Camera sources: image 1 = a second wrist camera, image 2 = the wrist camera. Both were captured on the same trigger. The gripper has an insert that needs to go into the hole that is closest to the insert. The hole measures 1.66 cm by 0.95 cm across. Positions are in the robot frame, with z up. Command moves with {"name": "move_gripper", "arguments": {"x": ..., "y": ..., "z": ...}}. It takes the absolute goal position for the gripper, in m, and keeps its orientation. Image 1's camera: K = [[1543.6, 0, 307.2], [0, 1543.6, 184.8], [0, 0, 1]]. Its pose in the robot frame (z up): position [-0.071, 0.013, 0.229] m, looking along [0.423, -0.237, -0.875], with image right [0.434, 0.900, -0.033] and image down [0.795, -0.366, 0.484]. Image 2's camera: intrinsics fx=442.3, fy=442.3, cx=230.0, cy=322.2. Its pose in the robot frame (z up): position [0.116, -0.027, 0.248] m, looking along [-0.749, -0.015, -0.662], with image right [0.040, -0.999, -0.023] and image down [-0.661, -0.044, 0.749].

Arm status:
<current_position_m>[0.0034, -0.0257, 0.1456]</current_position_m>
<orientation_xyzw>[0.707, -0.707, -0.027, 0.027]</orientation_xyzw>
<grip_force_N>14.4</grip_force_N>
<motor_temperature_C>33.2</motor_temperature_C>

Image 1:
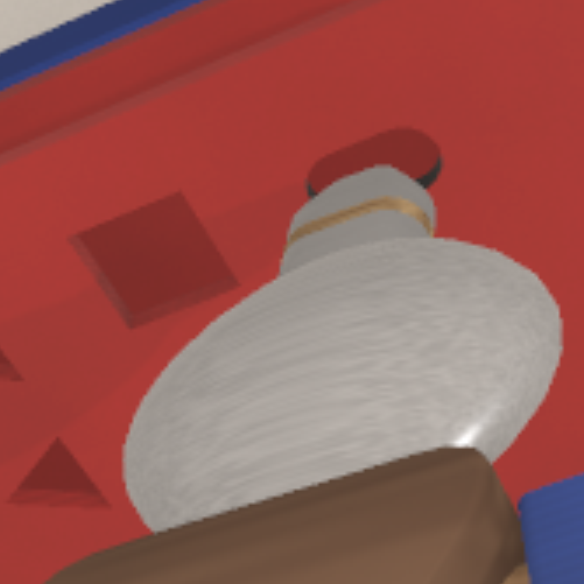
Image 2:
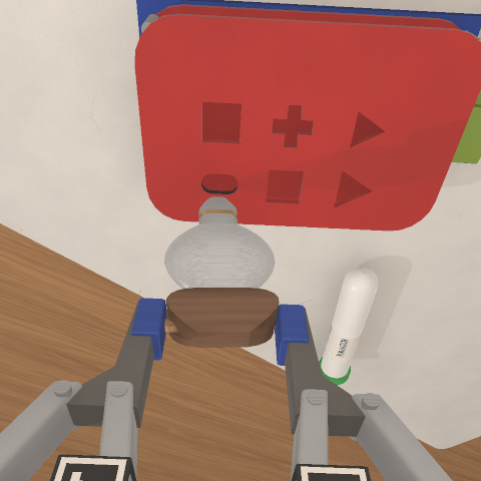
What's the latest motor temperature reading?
33.2 C
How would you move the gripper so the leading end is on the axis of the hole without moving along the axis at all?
{"name": "move_gripper", "arguments": {"x": 0.0071, "y": -0.0262, "z": 0.1453}}
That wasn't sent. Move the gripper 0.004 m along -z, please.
{"name": "move_gripper", "arguments": {"x": 0.0034, "y": -0.0257, "z": 0.1416}}
